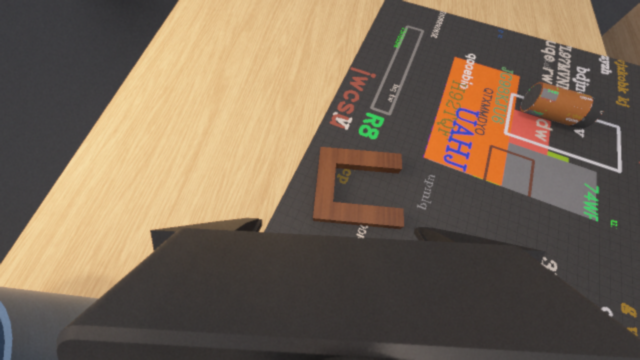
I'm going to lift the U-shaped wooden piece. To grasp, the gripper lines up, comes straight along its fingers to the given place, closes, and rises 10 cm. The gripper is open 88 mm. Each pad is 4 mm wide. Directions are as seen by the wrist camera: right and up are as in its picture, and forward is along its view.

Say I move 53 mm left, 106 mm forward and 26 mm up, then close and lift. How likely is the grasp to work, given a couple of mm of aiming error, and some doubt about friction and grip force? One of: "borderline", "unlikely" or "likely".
unlikely

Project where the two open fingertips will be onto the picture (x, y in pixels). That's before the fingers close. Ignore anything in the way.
[234, 178] and [321, 183]

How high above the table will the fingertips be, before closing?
4 mm

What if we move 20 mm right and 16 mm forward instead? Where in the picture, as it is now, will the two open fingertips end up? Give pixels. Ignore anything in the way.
[299, 218] and [436, 225]

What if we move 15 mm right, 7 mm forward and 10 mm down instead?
[290, 236] and [434, 244]

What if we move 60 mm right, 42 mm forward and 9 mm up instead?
[355, 200] and [473, 206]

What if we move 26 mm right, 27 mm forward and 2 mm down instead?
[309, 218] and [436, 224]
